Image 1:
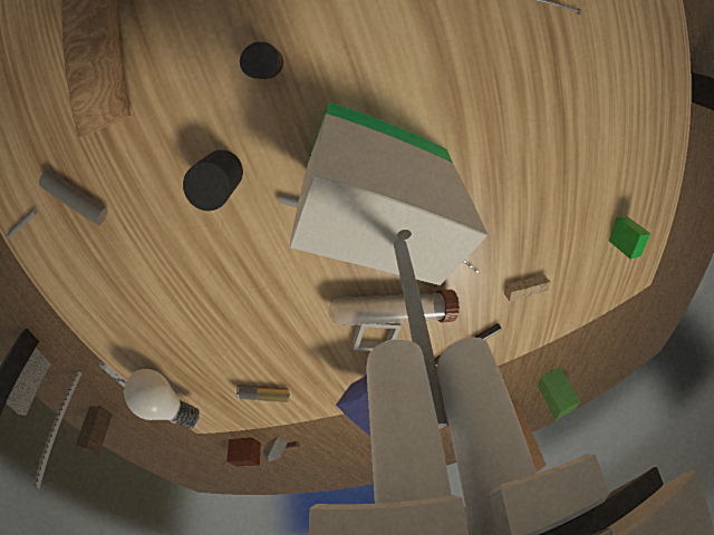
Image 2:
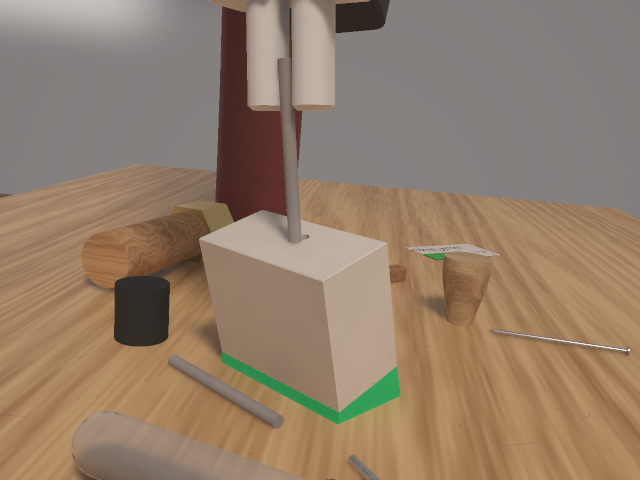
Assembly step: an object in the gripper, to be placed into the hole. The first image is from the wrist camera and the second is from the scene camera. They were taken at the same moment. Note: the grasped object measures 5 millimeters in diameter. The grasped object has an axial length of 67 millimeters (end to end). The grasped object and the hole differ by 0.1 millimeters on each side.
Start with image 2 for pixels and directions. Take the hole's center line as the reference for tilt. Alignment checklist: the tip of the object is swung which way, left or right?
left
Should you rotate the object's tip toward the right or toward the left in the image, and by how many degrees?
Toward the right, 4.4°
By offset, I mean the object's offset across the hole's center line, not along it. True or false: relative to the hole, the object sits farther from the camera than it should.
False
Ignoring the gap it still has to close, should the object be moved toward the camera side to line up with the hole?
No
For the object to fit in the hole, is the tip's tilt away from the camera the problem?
No
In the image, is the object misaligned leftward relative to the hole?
Yes
